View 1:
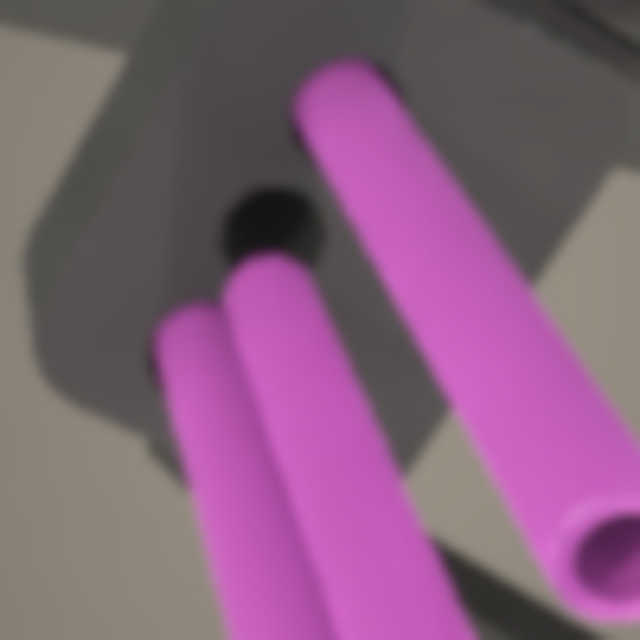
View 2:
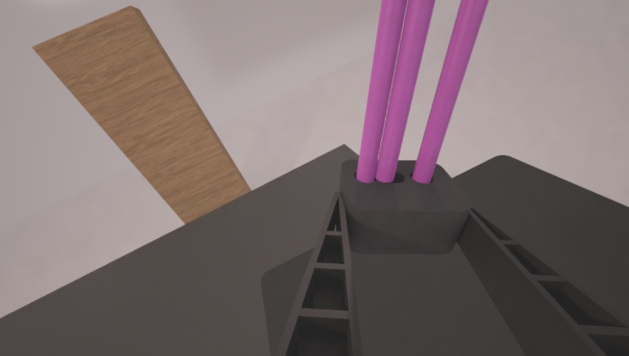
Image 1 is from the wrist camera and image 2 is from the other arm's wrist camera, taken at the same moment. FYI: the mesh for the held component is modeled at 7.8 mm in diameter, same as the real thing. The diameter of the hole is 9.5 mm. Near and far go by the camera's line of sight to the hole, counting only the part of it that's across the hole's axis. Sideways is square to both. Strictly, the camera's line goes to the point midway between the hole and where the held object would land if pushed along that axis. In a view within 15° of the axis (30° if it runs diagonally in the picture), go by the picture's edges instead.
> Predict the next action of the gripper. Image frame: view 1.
Shift the held component 2 mm right and 5 mm toward the camera. Then guide it straight in.
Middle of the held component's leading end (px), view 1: [268, 298]
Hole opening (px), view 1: [273, 238]
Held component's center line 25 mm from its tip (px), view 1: [310, 402]
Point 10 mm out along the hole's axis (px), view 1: [289, 274]
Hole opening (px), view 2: [393, 176]
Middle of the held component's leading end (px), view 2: [384, 177]
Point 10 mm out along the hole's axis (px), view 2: [398, 156]
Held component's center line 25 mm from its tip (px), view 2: [395, 122]
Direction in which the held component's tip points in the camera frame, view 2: [-0.03, 0.84, 0.54]
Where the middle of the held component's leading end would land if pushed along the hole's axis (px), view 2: [384, 179]
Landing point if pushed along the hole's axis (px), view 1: [267, 295]
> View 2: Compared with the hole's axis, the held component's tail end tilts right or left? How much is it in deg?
0°
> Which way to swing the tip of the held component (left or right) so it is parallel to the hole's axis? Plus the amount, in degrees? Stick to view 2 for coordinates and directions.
0°
